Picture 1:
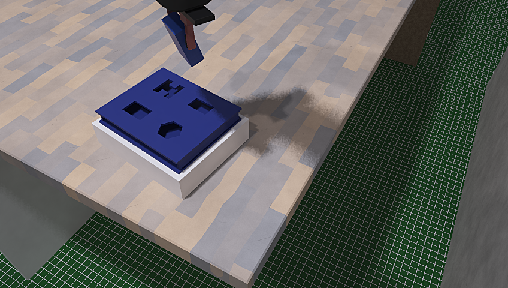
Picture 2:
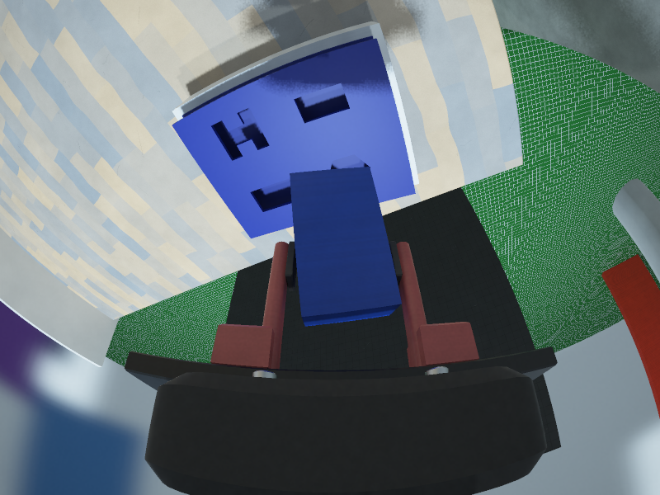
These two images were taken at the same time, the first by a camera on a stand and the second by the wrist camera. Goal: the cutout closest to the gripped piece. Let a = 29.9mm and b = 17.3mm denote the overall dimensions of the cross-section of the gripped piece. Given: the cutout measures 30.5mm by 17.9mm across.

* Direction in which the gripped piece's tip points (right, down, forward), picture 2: [-0.13, -0.90, 0.41]

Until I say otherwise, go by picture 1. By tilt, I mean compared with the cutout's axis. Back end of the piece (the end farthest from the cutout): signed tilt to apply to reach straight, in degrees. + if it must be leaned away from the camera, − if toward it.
14°

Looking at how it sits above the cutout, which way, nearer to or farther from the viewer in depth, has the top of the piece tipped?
Toward the viewer
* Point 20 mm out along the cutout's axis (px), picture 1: [199, 94]
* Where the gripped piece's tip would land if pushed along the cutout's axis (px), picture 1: [198, 109]
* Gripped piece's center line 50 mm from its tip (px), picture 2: [349, 309]
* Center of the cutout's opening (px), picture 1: [200, 106]

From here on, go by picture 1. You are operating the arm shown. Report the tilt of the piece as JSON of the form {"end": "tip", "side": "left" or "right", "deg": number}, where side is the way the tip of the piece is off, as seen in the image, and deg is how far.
{"end": "tip", "side": "right", "deg": 14}

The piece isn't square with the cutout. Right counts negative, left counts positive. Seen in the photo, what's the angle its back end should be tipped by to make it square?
-14°

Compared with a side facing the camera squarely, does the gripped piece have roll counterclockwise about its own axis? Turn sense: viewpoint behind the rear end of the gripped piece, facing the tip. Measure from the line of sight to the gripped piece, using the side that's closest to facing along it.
Yes
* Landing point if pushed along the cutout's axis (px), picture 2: [328, 112]
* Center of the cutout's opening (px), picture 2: [322, 103]
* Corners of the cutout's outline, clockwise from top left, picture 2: [293, 99], [340, 83], [350, 108], [304, 123]
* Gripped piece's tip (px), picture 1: [191, 55]

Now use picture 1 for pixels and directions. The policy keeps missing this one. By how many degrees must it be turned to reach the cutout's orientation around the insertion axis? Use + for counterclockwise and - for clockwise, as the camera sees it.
20°

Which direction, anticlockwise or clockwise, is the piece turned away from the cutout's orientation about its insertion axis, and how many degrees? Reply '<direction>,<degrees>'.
clockwise,20

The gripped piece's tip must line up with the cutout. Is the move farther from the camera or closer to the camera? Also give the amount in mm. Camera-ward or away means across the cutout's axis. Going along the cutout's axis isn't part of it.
Farther, 6.3 mm

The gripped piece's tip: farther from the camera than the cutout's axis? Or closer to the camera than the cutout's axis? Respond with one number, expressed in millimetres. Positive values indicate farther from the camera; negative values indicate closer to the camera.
-6.3
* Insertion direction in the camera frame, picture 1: [-0.02, 0.69, 0.72]
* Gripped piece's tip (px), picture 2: [329, 183]
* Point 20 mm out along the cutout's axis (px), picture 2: [321, 114]
